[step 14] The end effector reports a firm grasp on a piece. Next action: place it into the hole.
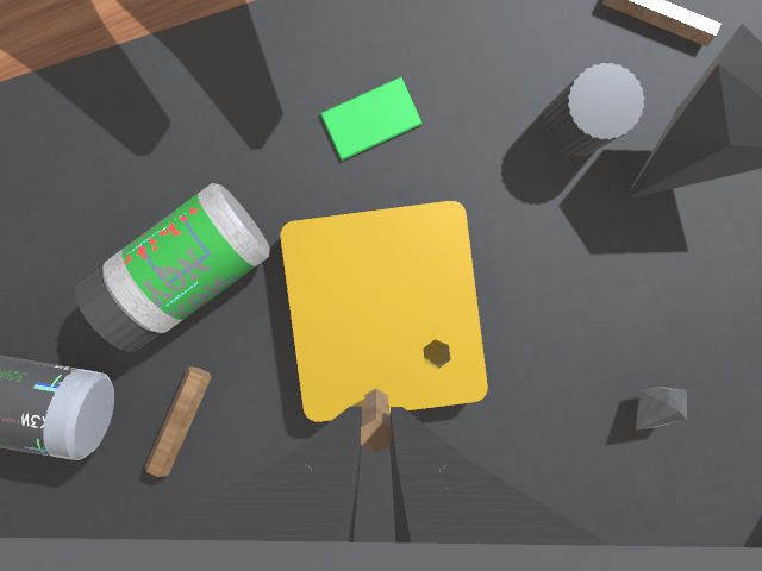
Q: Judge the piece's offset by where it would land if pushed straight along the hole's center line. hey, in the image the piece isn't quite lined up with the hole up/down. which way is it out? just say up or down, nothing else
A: down
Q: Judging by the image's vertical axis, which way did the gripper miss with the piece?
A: Down
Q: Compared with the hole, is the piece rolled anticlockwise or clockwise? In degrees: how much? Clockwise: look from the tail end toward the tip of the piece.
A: 8 degrees clockwise
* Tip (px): [376, 401]
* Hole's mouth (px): [436, 354]
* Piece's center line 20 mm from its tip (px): [376, 415]
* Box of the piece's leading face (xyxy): [364, 389, 388, 414]
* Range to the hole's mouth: 22.6 cm
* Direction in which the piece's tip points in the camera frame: [0.00, -0.03, 1.00]
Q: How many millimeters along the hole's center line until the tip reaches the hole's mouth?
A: Unclear when looking along the axis: about 0 to 15 mm. A look from the side would settle it.
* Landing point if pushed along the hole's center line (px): [376, 397]
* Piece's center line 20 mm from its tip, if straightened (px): [376, 415]
